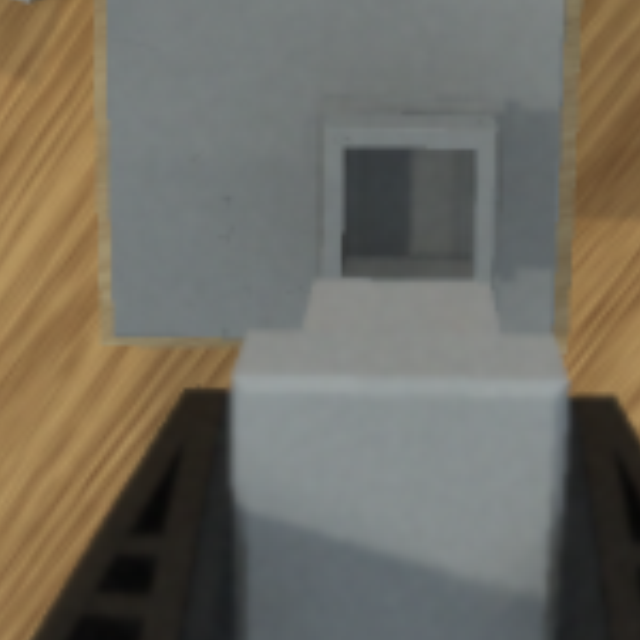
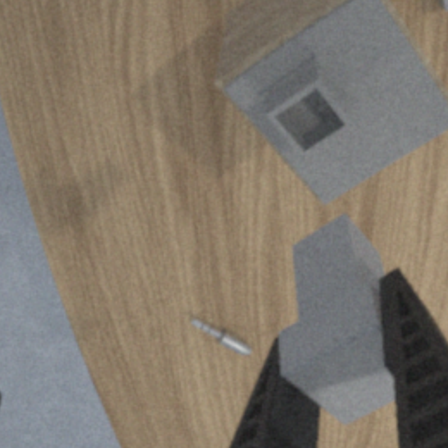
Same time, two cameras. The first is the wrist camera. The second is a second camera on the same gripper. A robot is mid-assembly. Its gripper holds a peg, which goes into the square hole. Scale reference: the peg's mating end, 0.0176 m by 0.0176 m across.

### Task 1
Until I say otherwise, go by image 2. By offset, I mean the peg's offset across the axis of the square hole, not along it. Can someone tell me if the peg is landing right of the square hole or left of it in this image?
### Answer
It's landing right of it.

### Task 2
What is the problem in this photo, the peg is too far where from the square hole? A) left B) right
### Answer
B
